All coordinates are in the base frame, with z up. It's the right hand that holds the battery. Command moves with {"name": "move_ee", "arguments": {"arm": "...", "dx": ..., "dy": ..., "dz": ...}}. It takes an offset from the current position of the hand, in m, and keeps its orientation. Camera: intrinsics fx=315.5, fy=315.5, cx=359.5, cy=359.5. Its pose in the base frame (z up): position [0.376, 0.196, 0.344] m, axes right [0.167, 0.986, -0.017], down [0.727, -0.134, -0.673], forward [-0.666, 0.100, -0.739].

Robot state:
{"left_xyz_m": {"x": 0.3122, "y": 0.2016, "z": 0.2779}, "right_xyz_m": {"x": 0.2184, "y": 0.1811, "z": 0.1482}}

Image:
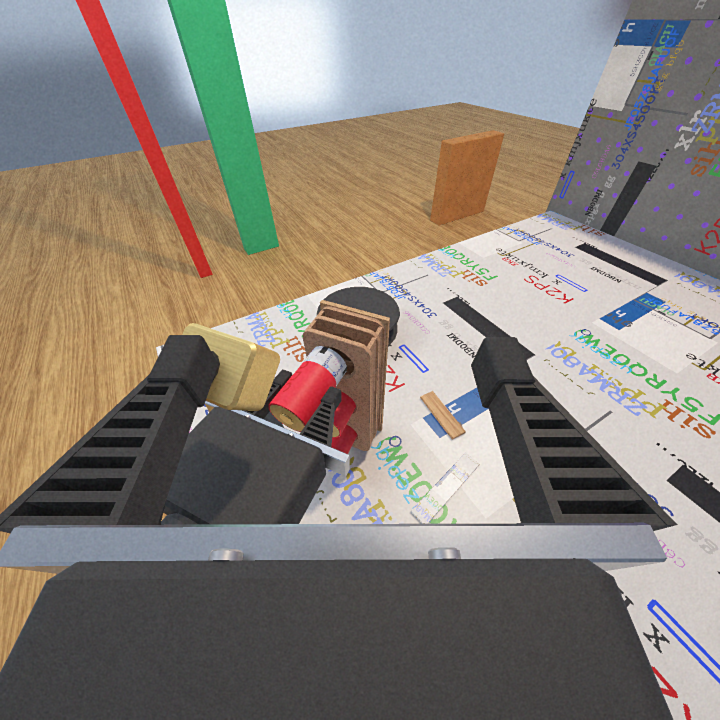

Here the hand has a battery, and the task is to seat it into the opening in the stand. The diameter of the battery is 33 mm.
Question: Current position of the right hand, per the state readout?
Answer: {"x": 0.2184, "y": 0.1811, "z": 0.1482}
